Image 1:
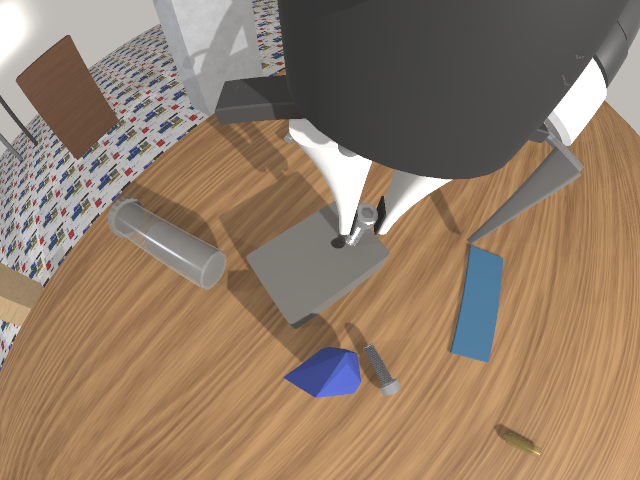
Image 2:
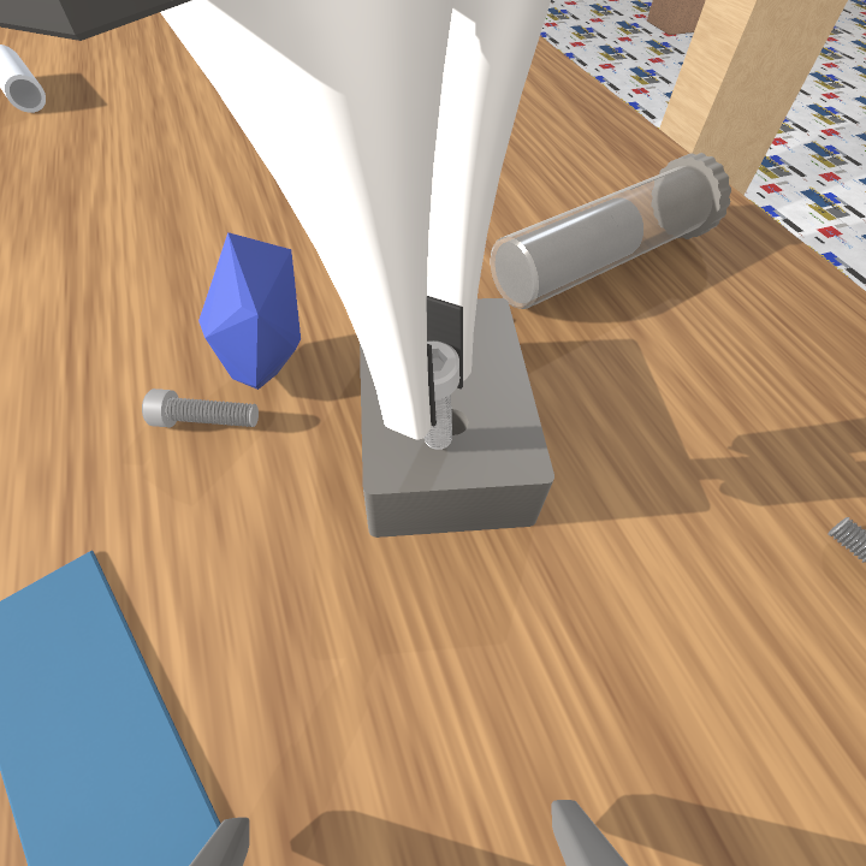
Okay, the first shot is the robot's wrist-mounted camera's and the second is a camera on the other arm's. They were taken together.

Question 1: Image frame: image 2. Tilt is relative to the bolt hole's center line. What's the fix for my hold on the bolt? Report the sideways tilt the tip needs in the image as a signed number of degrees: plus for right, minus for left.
-5°

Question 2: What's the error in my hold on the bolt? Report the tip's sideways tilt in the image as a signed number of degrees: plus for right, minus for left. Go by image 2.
5°

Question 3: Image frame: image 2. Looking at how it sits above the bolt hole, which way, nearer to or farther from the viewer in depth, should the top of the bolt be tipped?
Away from the viewer

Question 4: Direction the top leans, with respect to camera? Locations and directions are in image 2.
Toward the camera.

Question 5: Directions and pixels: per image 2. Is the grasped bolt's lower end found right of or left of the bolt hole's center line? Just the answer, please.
Left

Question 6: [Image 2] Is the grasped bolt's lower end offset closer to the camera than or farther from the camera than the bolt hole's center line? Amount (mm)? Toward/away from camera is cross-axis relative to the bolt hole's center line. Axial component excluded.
7.4 mm closer
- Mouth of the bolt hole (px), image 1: [338, 241]
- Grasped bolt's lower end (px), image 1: [351, 240]
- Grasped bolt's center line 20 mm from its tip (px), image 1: [359, 225]
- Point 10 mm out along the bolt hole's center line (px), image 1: [339, 234]
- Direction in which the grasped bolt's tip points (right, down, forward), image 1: [-0.13, 0.40, 0.91]
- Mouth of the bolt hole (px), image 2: [451, 421]
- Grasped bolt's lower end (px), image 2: [438, 437]
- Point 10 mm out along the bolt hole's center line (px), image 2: [454, 399]
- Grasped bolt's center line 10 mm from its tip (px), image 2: [436, 418]
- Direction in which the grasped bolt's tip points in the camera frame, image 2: [0.05, 0.50, 0.86]
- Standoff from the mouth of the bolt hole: 2.0 mm
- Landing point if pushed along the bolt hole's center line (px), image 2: [438, 441]
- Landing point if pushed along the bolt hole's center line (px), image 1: [351, 241]

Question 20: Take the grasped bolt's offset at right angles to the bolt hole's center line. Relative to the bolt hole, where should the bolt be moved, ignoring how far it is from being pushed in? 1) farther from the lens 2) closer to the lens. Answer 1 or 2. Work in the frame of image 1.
2

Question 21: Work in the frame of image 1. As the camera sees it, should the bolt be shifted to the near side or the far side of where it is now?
the near side
